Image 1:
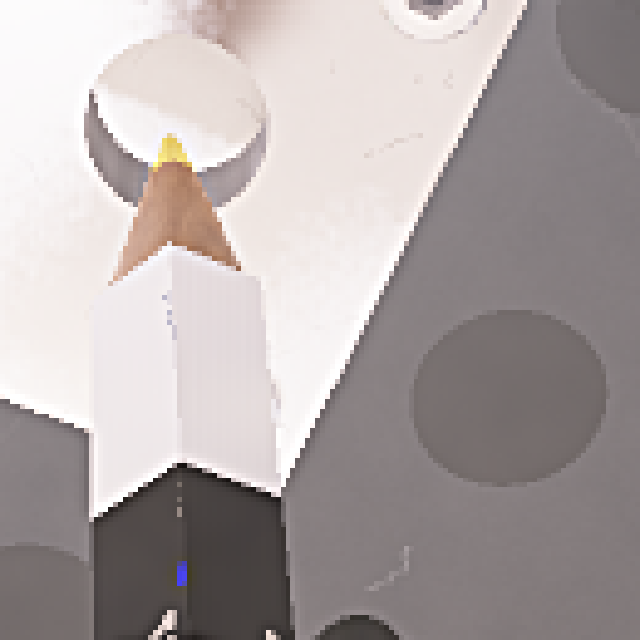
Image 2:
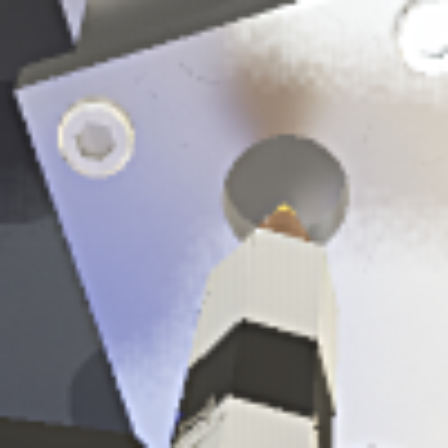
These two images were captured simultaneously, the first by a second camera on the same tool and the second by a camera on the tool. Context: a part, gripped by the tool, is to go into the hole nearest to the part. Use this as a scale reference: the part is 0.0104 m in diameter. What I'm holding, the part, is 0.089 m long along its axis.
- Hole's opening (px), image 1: (176, 128)
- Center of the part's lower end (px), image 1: (170, 142)
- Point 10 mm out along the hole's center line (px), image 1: (163, 207)
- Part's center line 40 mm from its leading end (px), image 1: (190, 528)
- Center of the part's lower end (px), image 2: (285, 210)
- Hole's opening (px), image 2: (285, 198)
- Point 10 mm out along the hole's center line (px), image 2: (286, 242)
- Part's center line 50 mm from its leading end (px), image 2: (255, 435)
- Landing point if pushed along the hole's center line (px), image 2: (284, 200)
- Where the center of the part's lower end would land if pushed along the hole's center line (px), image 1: (173, 125)
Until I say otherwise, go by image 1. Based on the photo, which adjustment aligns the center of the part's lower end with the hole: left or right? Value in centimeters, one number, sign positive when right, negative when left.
0.0
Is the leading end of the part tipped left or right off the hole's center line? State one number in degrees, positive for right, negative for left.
-6
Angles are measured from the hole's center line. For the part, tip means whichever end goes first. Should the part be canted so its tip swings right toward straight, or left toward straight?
Right
